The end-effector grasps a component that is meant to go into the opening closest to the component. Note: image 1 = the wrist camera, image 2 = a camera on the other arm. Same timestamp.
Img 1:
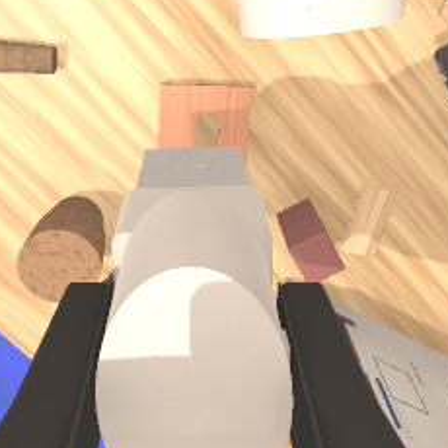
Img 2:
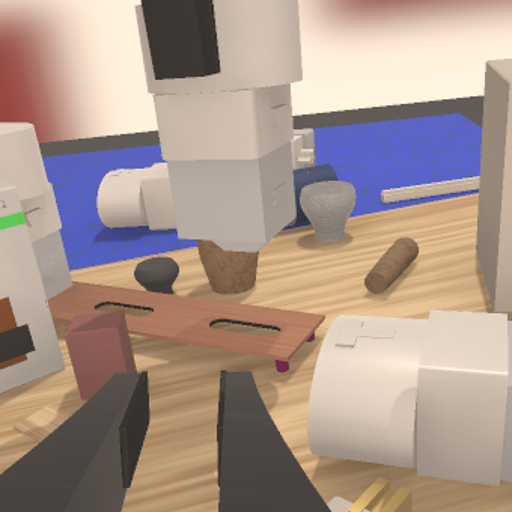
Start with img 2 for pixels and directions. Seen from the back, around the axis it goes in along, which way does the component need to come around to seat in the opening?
Clockwise
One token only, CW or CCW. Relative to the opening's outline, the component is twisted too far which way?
CCW
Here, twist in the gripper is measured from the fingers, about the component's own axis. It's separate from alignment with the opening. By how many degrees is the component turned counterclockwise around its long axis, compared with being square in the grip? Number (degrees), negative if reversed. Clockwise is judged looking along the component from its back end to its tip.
2
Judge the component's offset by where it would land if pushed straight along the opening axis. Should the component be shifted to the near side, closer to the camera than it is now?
Yes
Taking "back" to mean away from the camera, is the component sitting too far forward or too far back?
too far back
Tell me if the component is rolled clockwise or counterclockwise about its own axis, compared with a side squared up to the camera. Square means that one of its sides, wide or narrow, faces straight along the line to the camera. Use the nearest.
clockwise
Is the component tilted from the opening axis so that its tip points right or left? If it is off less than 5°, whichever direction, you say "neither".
neither
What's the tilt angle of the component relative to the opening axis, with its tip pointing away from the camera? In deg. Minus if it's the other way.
-1
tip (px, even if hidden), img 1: (194, 186)
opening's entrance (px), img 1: (206, 150)
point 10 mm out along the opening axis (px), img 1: (207, 160)
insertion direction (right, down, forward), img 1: [-0.02, -0.27, 0.96]
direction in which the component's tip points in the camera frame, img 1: [0.00, -0.27, 0.96]
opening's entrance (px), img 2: (244, 327)
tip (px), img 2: (240, 250)
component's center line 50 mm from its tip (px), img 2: (226, 117)
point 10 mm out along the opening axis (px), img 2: (241, 305)
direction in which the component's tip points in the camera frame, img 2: [0.10, 0.90, 0.42]
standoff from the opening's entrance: 0.0313 m
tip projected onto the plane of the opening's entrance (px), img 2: (249, 321)
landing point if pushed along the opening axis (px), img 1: (193, 151)
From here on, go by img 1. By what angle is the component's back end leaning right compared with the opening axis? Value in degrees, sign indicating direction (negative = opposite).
-1
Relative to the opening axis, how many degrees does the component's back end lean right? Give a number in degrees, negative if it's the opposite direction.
-1
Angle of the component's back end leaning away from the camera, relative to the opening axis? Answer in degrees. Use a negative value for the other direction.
0
